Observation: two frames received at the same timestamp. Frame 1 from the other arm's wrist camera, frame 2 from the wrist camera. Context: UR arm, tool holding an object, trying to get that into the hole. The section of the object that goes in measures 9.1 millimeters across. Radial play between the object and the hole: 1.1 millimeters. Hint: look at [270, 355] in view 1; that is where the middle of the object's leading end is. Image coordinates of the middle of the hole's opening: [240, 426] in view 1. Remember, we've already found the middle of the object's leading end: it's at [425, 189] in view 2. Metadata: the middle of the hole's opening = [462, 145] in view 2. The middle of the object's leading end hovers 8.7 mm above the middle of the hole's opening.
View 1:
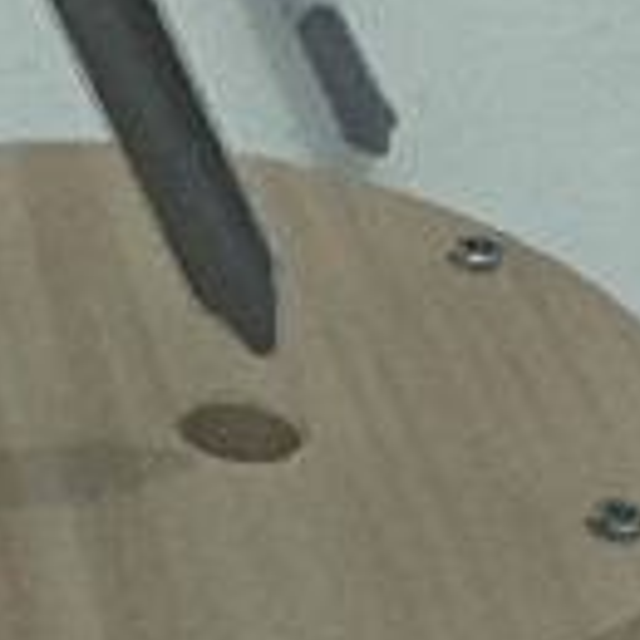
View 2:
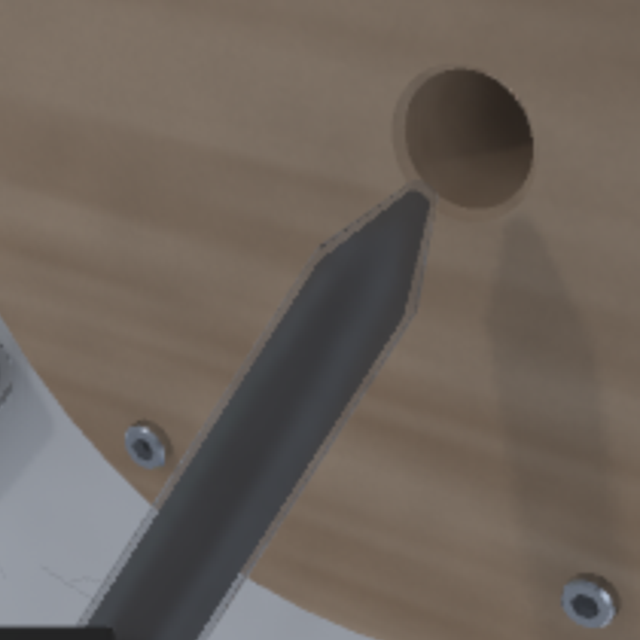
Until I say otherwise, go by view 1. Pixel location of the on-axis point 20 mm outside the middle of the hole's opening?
[278, 236]

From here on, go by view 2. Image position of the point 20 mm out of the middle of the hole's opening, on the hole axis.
[326, 267]

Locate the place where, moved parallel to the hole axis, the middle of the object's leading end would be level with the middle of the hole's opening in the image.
[481, 137]

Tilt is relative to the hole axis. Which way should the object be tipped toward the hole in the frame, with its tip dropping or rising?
dropping

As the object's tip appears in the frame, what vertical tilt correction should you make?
Tip tilted down

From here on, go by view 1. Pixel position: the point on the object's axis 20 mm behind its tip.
[184, 173]

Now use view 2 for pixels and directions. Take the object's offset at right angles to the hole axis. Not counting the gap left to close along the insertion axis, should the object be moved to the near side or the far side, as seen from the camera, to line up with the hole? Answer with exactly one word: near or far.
far

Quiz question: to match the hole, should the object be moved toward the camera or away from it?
Away from it

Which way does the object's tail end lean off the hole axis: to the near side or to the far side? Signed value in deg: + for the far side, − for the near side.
+28

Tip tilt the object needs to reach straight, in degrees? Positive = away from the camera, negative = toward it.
+28°

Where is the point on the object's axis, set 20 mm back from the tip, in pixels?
[281, 413]

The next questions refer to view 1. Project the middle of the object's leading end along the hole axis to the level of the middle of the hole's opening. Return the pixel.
[253, 436]

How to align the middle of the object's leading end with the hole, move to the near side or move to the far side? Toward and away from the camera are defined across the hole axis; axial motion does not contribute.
far side

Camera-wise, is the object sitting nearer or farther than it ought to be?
nearer
